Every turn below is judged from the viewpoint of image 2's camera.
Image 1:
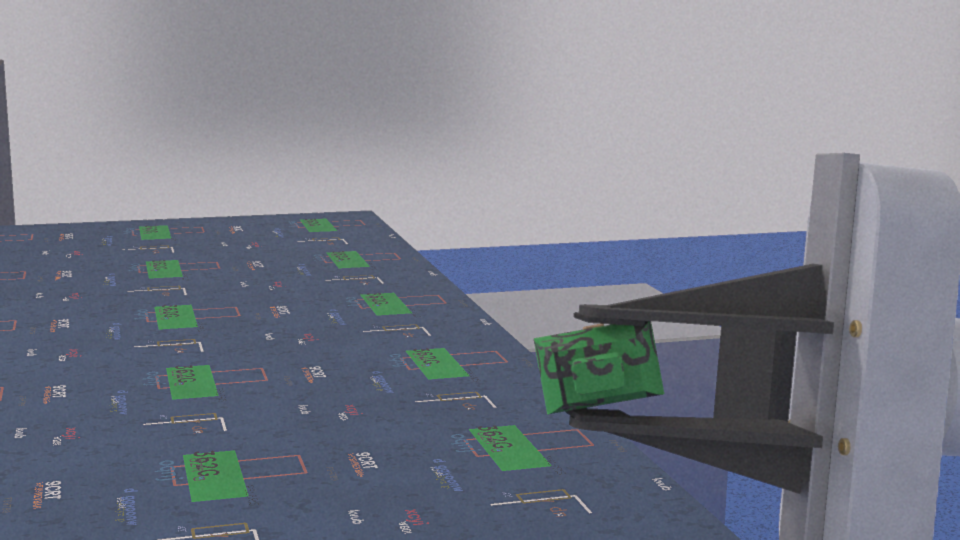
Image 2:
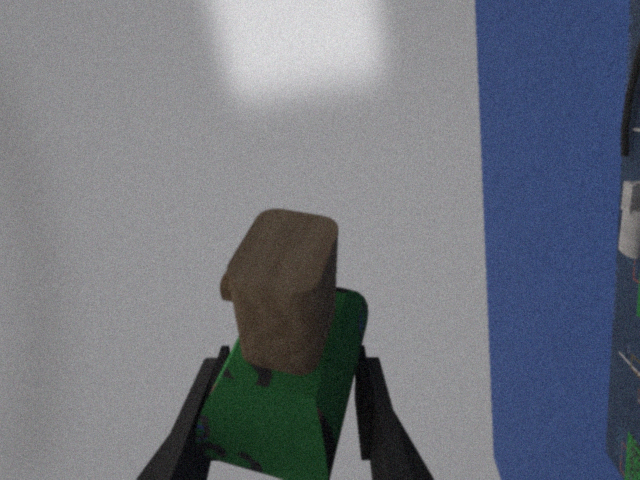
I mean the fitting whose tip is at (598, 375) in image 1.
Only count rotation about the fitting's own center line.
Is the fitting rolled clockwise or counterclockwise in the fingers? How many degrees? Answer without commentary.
15° clockwise
